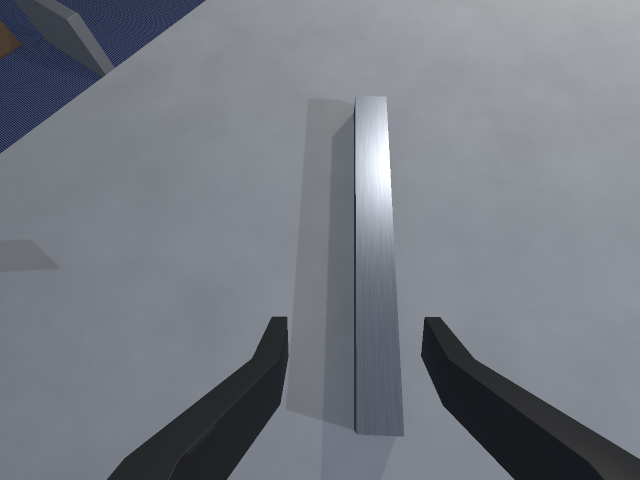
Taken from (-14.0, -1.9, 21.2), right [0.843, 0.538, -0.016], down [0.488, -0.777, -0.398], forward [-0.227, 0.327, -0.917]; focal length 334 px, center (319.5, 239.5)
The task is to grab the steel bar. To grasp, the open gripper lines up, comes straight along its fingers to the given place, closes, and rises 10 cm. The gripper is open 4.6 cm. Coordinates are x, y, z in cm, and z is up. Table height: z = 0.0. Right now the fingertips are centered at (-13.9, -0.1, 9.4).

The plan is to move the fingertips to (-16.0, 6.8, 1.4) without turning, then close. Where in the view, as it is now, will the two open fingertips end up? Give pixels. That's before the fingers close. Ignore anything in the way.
(335, 243) and (406, 243)

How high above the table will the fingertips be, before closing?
1.4 cm

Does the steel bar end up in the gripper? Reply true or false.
true

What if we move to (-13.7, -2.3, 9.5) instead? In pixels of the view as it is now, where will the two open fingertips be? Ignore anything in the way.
(253, 403) and (398, 404)

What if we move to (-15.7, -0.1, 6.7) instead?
(260, 321) and (367, 321)

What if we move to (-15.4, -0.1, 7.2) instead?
(265, 324) and (376, 324)

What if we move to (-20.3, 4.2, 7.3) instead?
(233, 193) and (328, 193)
